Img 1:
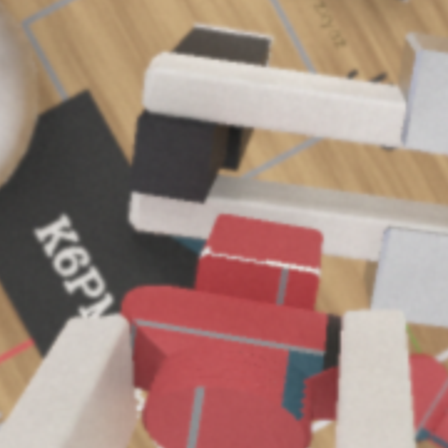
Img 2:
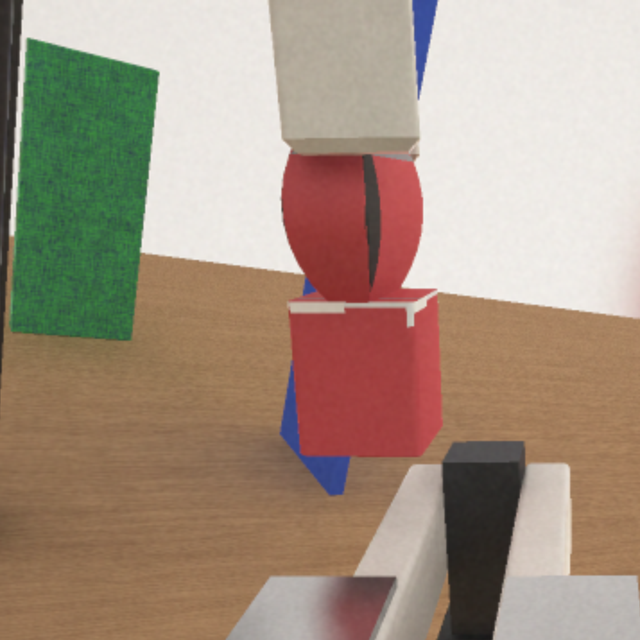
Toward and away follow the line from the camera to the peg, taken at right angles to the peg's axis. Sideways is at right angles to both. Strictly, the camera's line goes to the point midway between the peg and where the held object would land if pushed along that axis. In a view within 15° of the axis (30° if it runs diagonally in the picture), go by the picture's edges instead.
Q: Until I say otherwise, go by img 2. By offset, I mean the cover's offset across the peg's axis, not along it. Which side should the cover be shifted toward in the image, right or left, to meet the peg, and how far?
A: Right, 19.6 mm
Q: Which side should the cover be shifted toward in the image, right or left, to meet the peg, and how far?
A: Right, 19.6 mm
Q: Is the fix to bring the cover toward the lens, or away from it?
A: Away from the lens, 17.0 mm.
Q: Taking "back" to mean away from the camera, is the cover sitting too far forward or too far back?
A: too far forward
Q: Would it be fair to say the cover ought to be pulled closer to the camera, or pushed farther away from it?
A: pushed
